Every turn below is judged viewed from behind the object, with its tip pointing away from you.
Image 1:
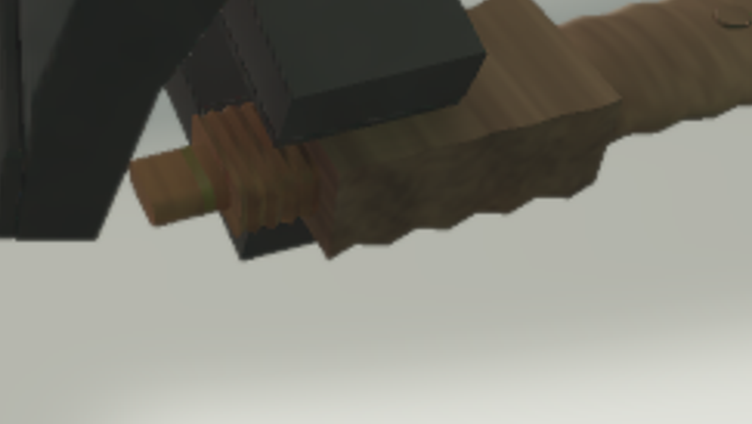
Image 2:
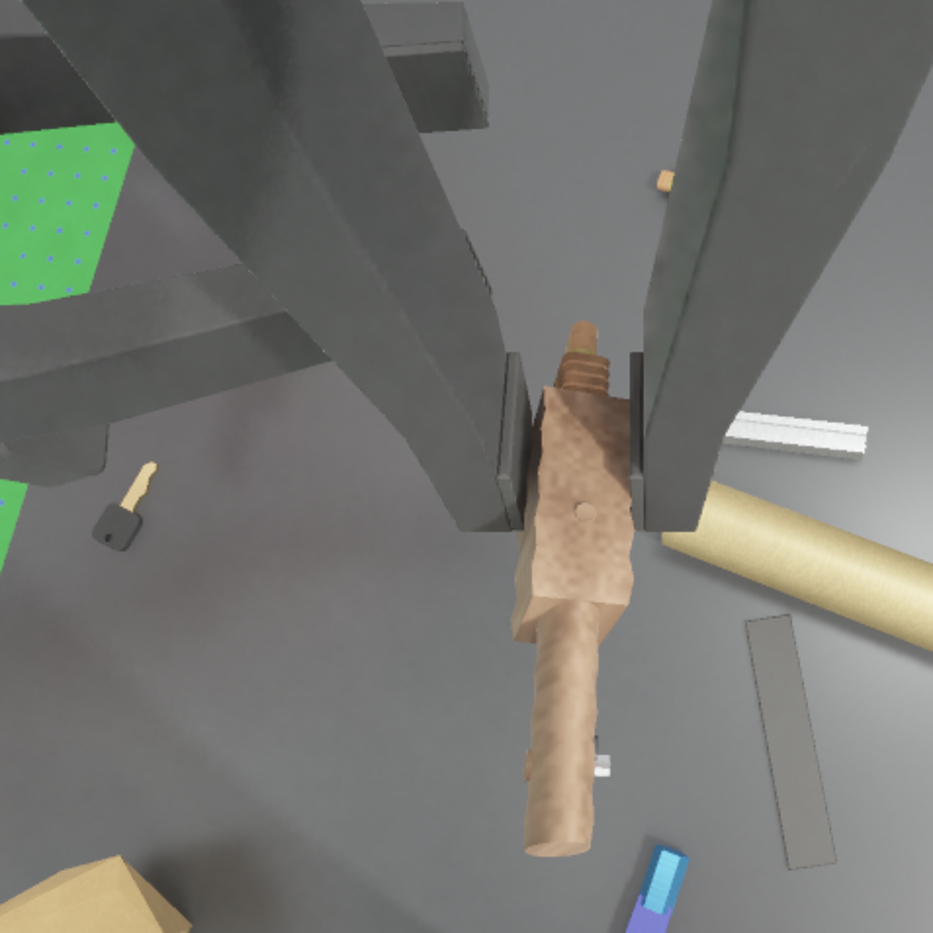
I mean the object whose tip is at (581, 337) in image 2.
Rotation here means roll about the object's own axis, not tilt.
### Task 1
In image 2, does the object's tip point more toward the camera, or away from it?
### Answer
away
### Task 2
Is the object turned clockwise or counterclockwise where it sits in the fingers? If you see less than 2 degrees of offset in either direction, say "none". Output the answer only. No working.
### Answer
clockwise
